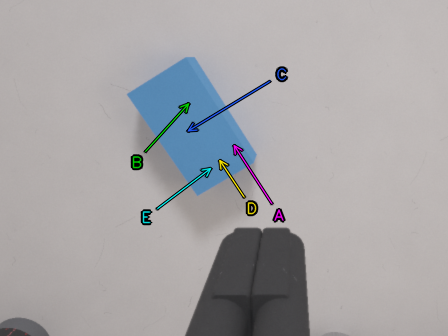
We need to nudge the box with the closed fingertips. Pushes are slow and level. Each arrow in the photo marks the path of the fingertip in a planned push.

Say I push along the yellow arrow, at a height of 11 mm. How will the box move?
It slides along with almost no turn.
